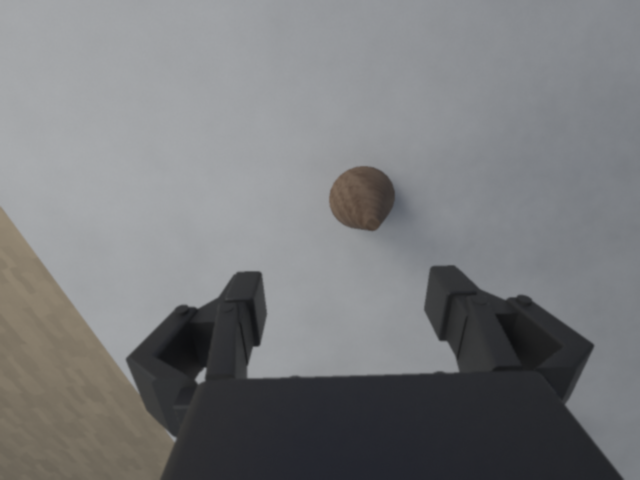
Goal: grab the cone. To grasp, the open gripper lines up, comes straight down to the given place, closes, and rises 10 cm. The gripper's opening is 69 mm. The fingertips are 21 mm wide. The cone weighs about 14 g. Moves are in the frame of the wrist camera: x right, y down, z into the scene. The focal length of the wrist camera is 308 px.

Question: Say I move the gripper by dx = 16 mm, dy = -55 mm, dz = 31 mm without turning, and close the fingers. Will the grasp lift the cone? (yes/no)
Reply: no
